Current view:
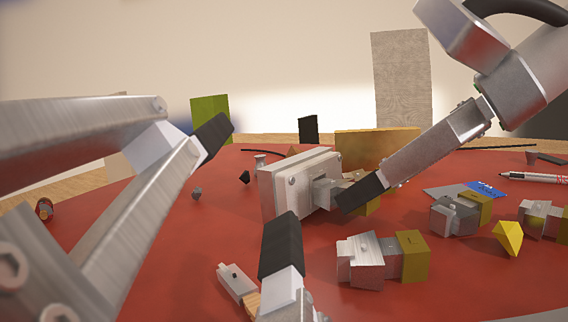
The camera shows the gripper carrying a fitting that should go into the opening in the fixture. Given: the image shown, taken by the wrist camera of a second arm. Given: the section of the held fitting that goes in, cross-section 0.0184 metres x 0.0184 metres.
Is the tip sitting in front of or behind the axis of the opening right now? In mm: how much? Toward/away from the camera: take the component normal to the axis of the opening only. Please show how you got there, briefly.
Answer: Tip at (317, 189), opening at (320, 187)
Gap along the axis ≈ 1.2 mm
Pushed straight in, it lands at (316, 189)
Its miss has a component of 3.2 px toward the viewer
Scale that way ≈ 0.6 px/mm
Offset = 3.2 / 0.6 = 5.3 mm
=> 5.3 mm in front

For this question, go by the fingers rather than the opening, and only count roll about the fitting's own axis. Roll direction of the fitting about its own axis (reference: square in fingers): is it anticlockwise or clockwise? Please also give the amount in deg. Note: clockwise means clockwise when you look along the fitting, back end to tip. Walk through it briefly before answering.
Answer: Across its tip, its midline runs from (317, 180) to (317, 199)
Square in the fingers, that would run from (317, 180) to (317, 199)
So it's rolled about 0°
=> 0°

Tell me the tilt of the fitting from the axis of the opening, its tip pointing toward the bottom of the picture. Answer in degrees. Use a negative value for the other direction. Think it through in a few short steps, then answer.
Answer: Tip at (317, 189)
50 mm back along its center line: (370, 198)
If it were straight, that would be at (369, 198)
The difference has a component of 0.0 px toward the bottom of the picture
At about 1.26 px/mm, that's 0.0 / 1.26 = 0.0 mm
Its back end leans asin(0.0 / 50) = 0° that way
=> 0

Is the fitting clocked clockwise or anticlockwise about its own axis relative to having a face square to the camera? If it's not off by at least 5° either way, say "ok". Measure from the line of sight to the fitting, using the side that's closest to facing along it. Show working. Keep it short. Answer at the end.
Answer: Across its tip, its midline runs from (317, 180) to (317, 199)
Square to the camera, that would run from (319, 180) to (316, 199)
So it's rolled about 18° anticlockwise
=> Anticlockwise

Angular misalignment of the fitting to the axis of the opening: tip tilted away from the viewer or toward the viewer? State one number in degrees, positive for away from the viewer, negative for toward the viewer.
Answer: 0

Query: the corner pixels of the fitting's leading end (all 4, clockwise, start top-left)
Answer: (312, 182), (323, 178), (323, 197), (312, 202)

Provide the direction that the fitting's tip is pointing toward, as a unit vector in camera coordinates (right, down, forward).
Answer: [-0.77, -0.08, 0.63]

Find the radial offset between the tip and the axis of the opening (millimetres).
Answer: 5.7
